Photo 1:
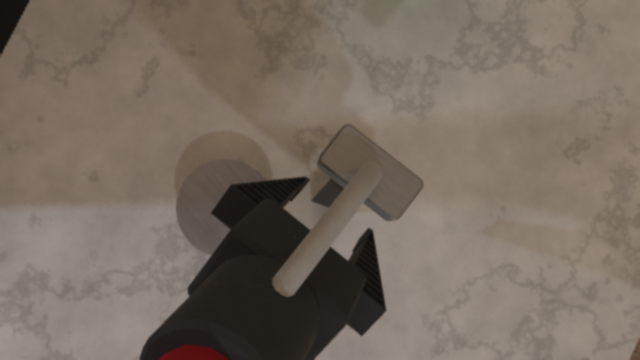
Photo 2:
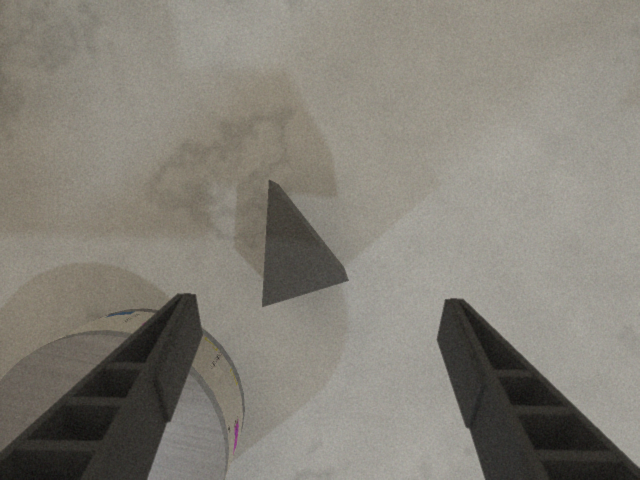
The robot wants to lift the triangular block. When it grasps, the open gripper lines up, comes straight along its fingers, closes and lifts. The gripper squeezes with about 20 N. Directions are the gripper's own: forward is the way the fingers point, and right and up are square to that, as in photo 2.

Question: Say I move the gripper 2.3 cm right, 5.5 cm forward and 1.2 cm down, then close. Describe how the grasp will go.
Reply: A finger hits the triangular block on the way in.

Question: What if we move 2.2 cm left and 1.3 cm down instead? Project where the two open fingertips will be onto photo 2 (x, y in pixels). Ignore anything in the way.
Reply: [125, 352] and [350, 356]
